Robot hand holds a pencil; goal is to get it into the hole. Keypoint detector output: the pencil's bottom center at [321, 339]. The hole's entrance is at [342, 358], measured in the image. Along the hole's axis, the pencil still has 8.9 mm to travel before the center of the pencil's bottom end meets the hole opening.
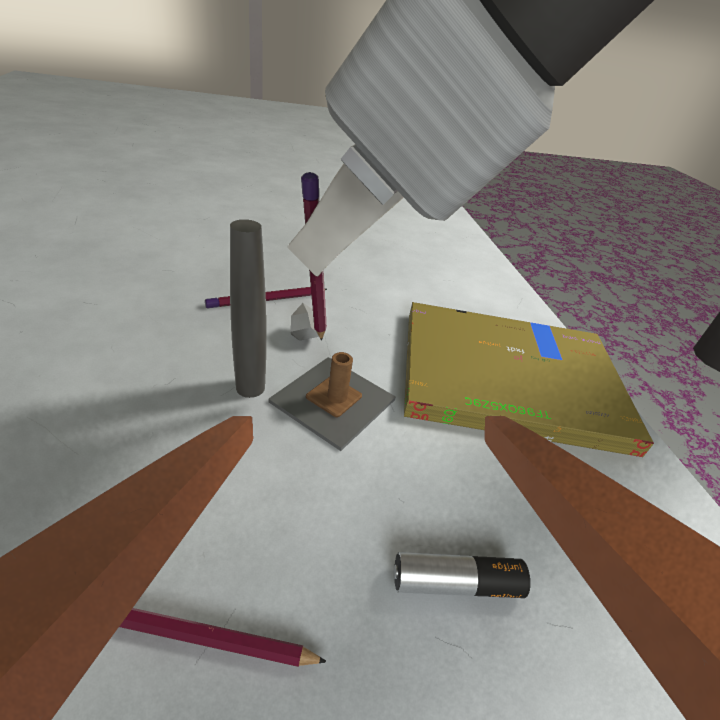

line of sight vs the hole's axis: 51.2°
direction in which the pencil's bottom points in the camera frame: [-0.03, 0.66, 0.75]
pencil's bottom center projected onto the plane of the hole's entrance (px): [320, 350]

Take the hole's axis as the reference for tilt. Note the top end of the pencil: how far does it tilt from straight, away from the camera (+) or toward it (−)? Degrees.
-10.4°

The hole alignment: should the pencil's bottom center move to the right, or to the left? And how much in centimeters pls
1.49 cm right

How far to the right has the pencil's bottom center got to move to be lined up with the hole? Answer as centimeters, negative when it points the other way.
1.49

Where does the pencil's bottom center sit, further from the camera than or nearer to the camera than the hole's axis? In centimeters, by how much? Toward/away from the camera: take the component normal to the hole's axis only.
0.55 cm further

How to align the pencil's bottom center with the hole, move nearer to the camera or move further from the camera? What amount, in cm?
0.55 cm nearer
